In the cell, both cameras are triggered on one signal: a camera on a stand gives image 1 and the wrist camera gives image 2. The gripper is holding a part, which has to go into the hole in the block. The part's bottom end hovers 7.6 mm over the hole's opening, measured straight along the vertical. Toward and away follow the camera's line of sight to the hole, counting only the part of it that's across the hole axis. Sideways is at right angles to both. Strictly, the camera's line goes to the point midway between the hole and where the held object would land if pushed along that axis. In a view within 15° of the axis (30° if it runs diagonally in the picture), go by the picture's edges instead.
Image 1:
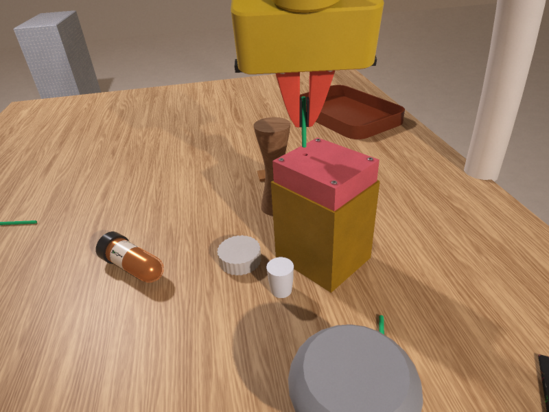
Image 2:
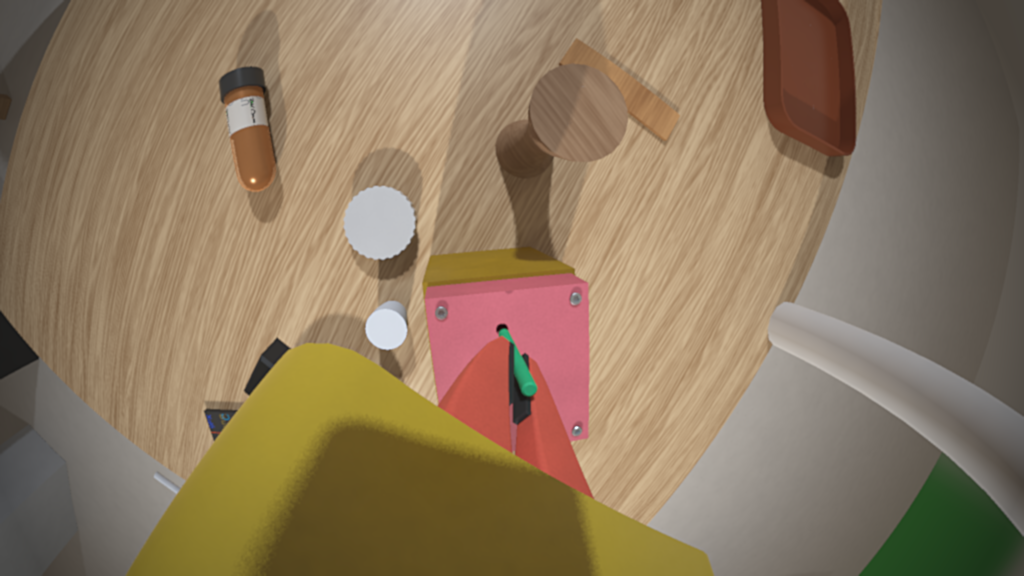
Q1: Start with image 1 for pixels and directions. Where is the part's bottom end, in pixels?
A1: (304, 146)

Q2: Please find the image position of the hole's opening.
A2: (305, 154)

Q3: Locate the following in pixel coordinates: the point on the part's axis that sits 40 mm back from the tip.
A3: (303, 103)

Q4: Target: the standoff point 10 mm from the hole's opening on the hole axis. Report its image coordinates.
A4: (305, 144)

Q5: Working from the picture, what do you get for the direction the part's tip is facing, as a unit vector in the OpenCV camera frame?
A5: [0.06, 0.82, 0.57]

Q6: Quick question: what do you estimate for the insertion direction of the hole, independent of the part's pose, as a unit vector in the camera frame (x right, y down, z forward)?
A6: [0.05, 0.82, 0.57]

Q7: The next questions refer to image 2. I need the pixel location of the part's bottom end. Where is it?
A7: (503, 334)

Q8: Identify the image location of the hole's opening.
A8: (502, 329)

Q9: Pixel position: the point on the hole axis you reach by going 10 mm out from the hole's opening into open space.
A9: (506, 338)

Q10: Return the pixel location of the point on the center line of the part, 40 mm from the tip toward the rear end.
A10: (525, 381)

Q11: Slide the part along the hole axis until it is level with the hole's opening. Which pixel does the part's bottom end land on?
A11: (500, 327)

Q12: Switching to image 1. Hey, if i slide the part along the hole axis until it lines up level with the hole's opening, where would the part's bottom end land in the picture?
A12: (304, 154)

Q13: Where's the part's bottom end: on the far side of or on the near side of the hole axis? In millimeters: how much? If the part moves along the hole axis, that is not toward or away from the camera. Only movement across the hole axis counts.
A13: far side, 0.2 mm

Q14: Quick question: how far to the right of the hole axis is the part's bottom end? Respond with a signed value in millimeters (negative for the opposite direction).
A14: -0.8

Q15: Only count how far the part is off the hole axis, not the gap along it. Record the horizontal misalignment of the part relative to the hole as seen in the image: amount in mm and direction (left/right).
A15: 0.8 mm left
